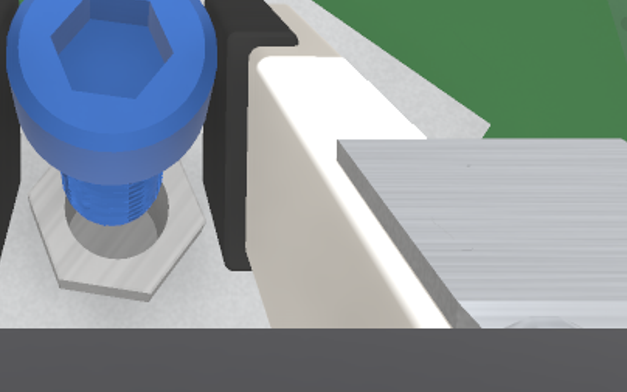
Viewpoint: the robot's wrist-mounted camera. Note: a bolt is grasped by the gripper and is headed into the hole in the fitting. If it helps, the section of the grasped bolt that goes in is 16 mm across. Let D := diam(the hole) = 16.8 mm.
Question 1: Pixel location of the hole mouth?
(116, 206)
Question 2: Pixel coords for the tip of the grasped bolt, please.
(111, 178)
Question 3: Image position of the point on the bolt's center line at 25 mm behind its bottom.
(111, 126)
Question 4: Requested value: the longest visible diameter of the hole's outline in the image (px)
104
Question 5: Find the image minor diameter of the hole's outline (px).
103
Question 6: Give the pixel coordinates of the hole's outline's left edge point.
(64, 205)
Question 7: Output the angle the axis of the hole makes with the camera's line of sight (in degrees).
13
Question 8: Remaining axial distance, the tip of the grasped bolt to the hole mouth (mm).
Can't tell exactly from nearly end-on: probably 0 to 7 mm. A look from the side would settle it.
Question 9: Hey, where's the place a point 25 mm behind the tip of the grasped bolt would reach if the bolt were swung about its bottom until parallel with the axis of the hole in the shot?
(116, 132)
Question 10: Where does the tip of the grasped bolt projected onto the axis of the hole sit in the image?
(117, 202)
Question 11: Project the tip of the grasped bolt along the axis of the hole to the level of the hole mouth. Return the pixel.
(111, 183)
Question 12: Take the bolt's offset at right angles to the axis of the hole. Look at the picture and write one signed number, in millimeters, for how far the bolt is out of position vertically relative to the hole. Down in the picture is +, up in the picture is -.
-4 mm
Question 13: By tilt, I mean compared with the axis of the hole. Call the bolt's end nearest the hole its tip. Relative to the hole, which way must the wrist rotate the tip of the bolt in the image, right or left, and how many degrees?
Left, 2 degrees
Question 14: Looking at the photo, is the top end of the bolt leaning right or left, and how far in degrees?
Left, 2°
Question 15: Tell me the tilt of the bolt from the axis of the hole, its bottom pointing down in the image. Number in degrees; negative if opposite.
+2
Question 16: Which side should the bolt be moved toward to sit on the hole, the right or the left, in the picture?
right
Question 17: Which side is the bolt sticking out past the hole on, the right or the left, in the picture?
left
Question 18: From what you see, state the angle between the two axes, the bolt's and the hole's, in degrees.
3
